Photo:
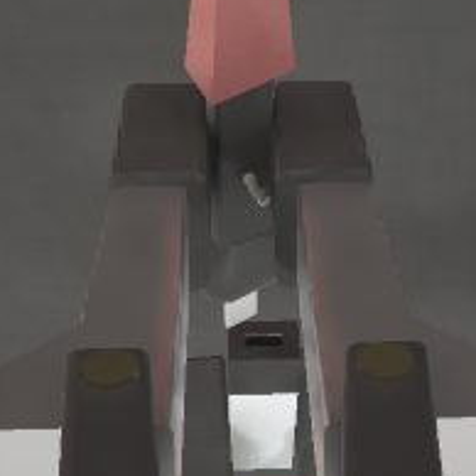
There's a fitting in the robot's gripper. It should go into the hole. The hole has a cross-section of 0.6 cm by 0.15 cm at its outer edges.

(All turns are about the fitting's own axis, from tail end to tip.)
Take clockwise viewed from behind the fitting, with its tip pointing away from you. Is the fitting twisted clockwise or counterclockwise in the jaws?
Counterclockwise
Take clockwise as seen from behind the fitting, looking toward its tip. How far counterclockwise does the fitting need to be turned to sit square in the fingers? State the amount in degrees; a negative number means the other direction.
-28
